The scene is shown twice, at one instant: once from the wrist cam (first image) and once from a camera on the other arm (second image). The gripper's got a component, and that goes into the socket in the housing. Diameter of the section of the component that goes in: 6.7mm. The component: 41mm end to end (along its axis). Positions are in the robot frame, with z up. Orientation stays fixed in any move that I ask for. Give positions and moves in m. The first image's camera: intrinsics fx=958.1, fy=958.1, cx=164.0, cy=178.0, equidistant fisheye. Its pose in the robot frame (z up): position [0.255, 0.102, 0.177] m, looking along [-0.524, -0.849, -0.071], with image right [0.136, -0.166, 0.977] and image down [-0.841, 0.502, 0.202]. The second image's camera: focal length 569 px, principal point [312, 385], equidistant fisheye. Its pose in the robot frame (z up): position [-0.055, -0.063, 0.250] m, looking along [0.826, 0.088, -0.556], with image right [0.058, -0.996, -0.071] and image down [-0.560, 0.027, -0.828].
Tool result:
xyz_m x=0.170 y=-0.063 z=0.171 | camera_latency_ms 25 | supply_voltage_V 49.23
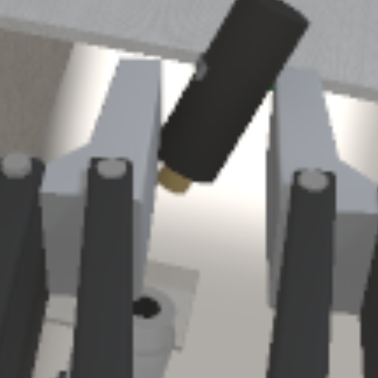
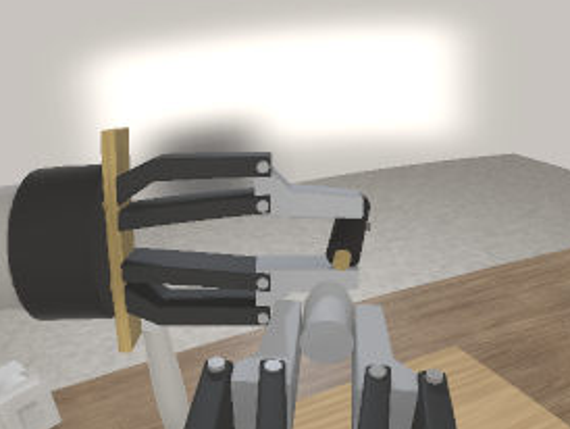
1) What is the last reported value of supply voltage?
49.23 V

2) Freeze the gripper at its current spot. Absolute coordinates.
x=0.170 y=-0.063 z=0.171

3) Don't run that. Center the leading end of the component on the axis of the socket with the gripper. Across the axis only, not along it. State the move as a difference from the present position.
x=0.000 y=0.004 z=0.001
